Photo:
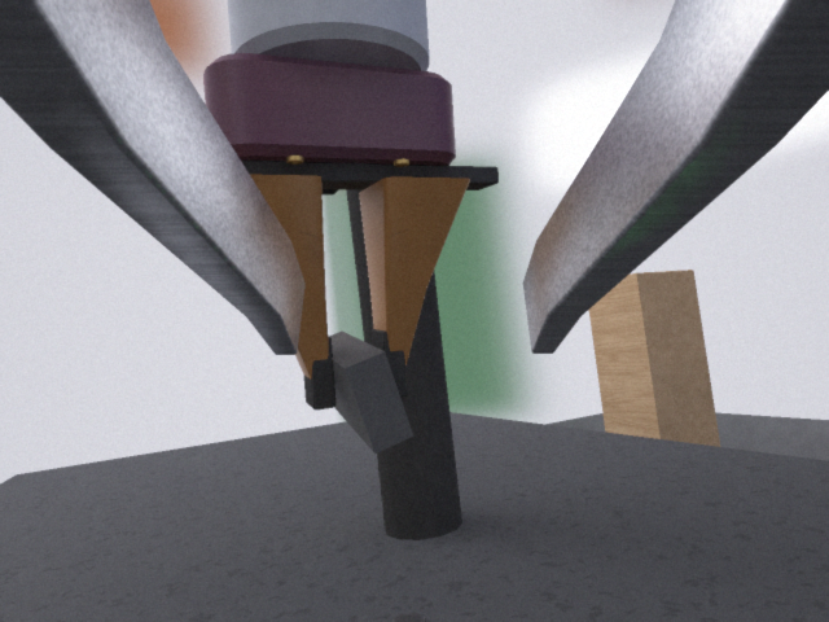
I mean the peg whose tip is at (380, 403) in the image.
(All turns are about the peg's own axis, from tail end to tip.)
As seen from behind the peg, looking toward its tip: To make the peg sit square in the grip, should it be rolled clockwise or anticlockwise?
Anticlockwise

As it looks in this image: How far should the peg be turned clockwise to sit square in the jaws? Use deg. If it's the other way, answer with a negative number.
+16

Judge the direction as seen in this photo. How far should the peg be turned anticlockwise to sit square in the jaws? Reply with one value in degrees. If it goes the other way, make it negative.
-16

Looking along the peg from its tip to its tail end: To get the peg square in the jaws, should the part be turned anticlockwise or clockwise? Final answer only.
Clockwise
